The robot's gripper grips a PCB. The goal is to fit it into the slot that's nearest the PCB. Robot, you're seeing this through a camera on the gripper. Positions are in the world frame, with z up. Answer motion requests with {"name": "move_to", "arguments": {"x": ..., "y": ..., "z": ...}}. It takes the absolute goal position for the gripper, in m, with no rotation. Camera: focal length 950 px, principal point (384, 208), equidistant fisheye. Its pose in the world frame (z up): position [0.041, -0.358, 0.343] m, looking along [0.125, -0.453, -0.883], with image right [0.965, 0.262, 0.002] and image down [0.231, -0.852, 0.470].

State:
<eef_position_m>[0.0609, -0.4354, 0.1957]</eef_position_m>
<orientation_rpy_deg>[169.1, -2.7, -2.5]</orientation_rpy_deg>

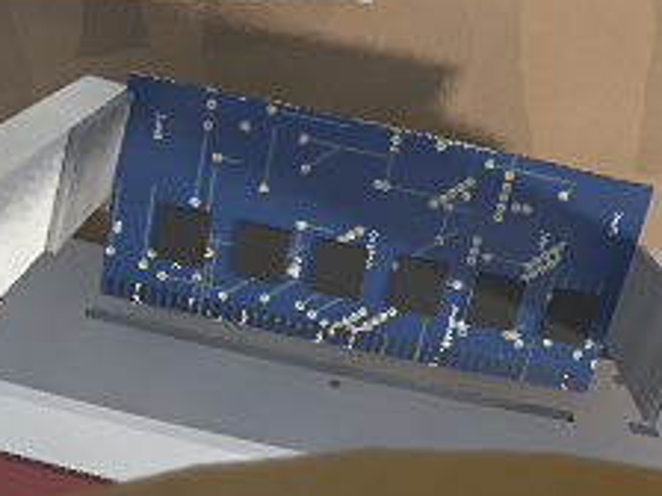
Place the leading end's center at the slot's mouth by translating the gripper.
{"name": "move_to", "arguments": {"x": 0.0603, "y": -0.4399, "z": 0.1972}}
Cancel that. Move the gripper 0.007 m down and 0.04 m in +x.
{"name": "move_to", "arguments": {"x": 0.1009, "y": -0.4354, "z": 0.1887}}
